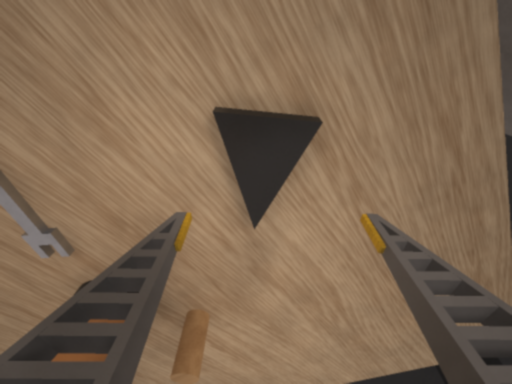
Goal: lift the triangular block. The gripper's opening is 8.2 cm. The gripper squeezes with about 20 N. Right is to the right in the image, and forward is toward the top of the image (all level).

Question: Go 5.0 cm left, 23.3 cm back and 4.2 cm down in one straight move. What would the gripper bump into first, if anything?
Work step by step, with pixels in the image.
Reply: Path of the gripper's tip: [276, 216] to [223, 342]
Height above the table: 7.7 cm to 3.6 cm
After 23.0 cm, a finger hits the cylinder at [180, 373].
Answer: The cylinder
